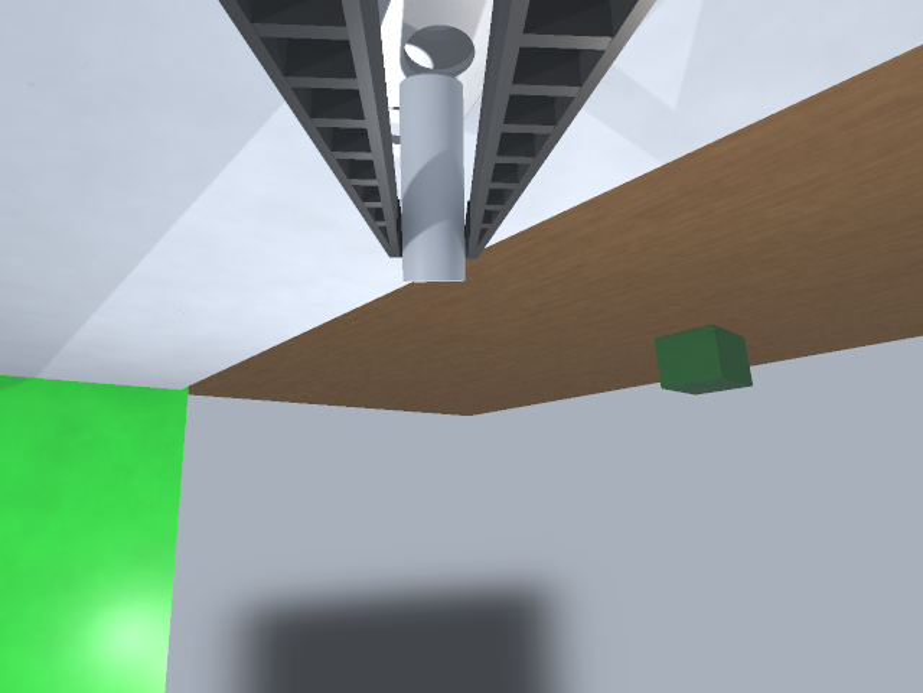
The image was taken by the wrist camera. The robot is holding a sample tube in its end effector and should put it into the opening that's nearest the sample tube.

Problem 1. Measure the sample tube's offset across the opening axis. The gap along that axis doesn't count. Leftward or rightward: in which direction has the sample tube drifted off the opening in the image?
Leftward

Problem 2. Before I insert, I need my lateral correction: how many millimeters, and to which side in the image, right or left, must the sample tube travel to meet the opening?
3.5 mm, right

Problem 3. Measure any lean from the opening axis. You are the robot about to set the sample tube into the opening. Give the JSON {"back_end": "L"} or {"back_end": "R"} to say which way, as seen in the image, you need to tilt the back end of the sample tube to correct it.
{"back_end": "R"}

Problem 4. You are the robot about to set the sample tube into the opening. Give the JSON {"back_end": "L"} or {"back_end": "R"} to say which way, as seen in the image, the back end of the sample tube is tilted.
{"back_end": "L"}

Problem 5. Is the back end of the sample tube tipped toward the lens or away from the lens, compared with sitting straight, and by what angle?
Away from the lens, 20°

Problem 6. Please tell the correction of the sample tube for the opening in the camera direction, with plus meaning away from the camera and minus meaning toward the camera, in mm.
-8.5 mm

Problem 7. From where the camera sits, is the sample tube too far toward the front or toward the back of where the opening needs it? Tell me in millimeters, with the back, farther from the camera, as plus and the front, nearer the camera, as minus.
+8.5 mm

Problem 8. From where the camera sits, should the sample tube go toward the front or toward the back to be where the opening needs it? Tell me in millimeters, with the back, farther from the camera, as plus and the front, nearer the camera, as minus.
-8.5 mm
